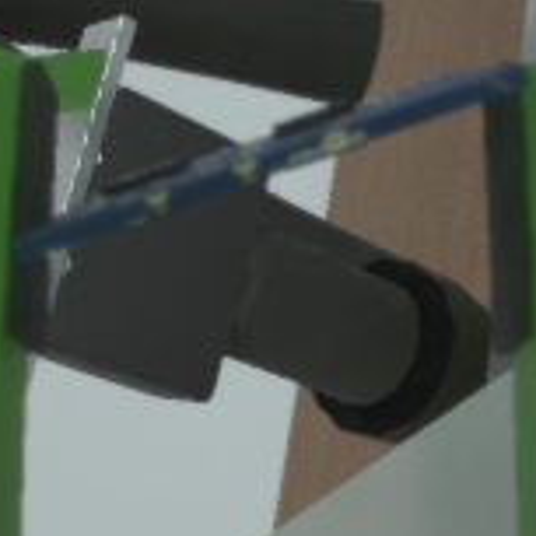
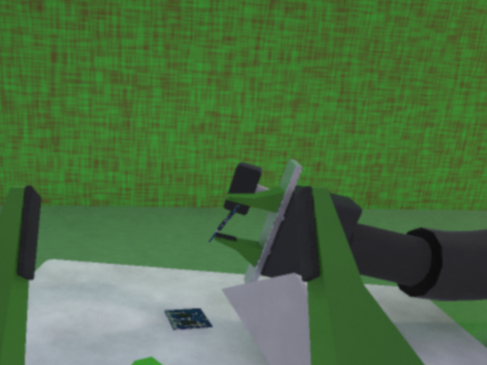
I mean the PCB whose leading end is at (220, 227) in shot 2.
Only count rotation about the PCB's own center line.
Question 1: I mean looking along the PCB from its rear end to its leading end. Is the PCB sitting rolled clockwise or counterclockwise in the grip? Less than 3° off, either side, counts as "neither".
counterclockwise

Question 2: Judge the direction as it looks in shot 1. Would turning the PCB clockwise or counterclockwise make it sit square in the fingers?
clockwise

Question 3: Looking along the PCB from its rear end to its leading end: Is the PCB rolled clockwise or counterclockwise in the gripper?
counterclockwise

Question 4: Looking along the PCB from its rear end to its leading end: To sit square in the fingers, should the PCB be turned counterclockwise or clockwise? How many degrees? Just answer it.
19.4° clockwise
